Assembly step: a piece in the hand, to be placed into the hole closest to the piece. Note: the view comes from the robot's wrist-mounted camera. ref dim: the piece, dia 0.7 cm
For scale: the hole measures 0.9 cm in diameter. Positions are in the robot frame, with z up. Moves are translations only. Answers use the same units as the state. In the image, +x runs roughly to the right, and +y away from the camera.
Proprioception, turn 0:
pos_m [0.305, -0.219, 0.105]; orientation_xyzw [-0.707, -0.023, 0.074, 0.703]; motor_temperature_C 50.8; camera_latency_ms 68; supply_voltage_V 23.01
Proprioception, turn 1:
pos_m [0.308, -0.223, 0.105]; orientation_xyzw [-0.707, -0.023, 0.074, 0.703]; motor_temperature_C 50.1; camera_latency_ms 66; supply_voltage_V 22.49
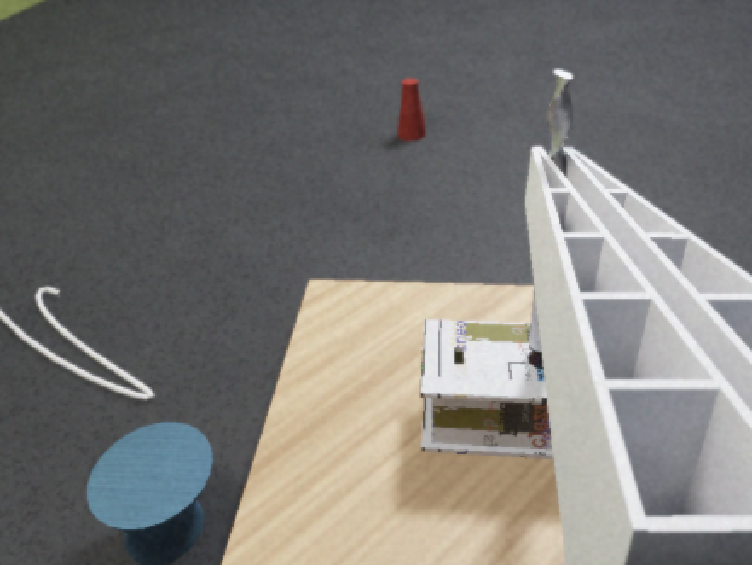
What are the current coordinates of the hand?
[0.308, -0.223, 0.105]

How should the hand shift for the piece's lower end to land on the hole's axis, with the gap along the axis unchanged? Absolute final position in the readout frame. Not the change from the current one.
[0.309, -0.223, 0.105]

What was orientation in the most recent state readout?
[-0.707, -0.023, 0.074, 0.703]
